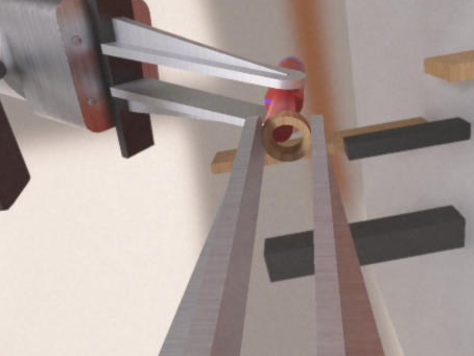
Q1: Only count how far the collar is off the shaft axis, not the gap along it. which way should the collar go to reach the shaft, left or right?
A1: left
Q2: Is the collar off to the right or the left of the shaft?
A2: It's off to the right.
